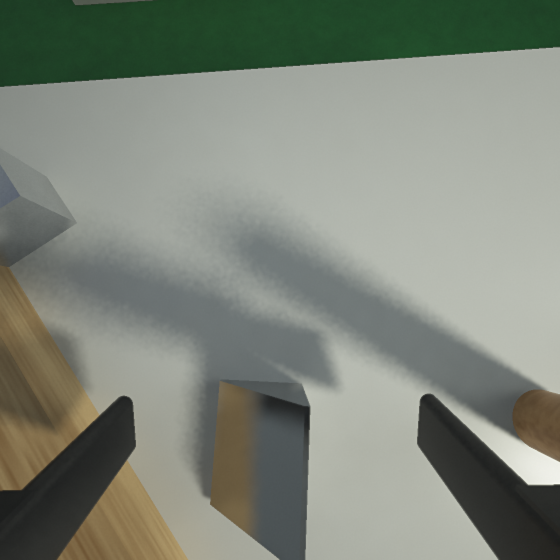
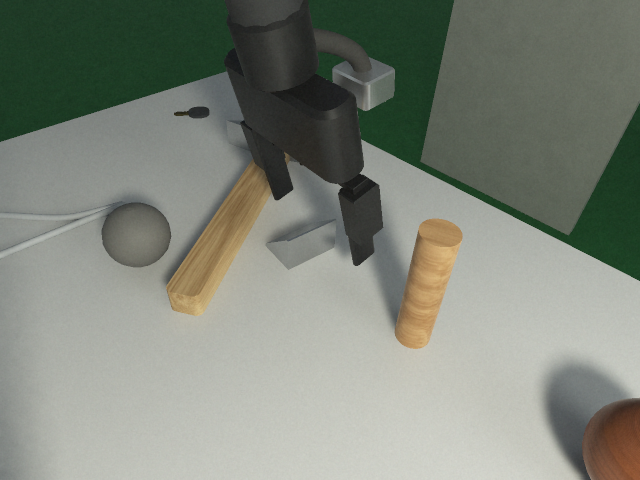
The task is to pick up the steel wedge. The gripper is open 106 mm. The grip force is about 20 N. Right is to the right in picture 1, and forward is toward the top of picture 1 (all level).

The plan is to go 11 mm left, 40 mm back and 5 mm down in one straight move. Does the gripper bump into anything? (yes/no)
yes
